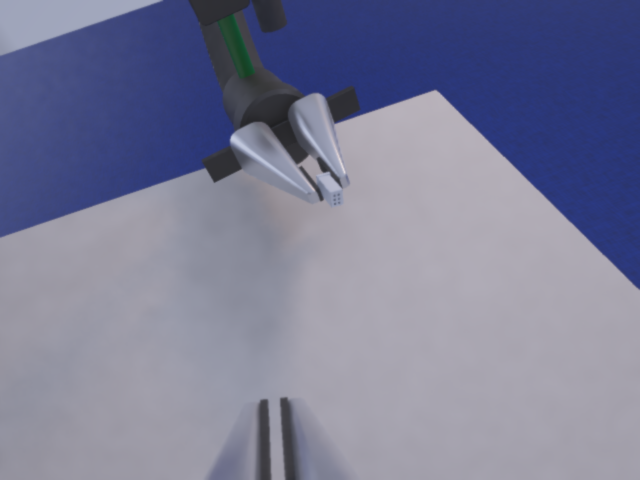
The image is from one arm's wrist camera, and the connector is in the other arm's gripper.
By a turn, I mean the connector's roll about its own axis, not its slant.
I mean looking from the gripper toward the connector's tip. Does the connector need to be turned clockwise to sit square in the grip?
Yes
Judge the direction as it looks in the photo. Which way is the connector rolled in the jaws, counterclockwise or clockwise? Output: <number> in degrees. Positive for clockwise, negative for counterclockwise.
15
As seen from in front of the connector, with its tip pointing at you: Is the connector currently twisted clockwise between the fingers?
Yes
